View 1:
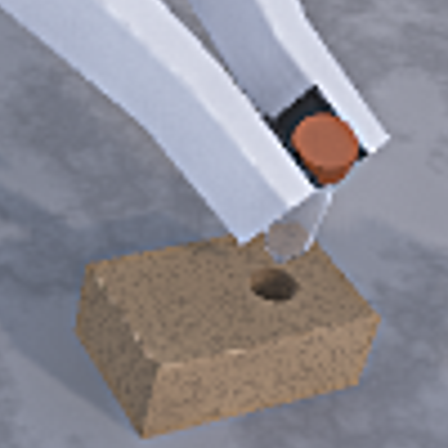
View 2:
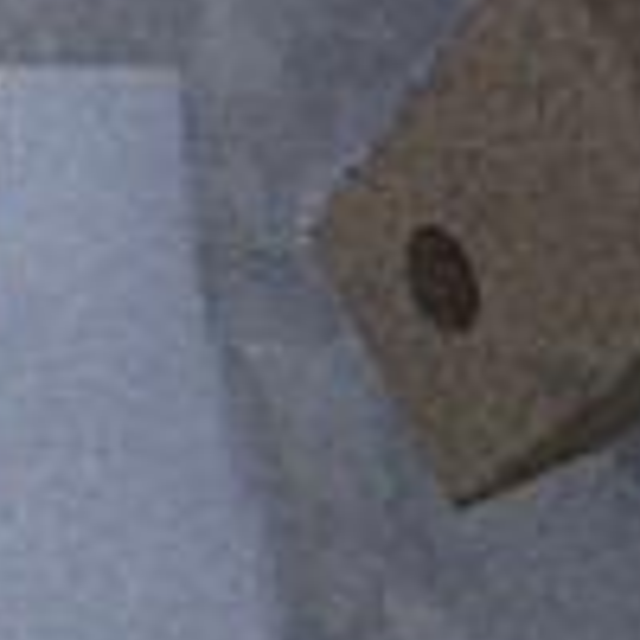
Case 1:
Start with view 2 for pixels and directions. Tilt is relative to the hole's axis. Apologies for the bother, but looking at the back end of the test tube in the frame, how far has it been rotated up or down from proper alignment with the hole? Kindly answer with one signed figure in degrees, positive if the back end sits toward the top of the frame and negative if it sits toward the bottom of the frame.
+19°

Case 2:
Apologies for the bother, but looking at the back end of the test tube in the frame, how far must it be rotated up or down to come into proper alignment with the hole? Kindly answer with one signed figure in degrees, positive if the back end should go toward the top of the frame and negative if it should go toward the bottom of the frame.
-19°

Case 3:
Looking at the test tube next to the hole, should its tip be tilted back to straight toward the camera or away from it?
Its tip should be tilted back toward the camera.

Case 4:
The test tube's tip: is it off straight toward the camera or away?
Away, by 5°.

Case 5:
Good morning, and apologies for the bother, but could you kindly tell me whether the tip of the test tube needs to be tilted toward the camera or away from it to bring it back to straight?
Toward
